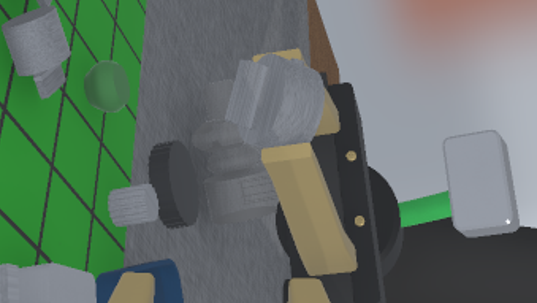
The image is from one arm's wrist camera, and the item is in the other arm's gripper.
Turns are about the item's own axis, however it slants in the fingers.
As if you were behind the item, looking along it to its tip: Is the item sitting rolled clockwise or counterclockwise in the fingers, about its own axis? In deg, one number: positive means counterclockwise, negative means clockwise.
26

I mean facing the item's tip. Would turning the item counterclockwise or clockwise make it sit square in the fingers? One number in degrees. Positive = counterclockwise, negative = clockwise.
26

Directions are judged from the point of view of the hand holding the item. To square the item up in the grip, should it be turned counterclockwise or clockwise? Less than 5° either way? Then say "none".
Clockwise

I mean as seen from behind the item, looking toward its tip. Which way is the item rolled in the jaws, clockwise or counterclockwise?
Counterclockwise
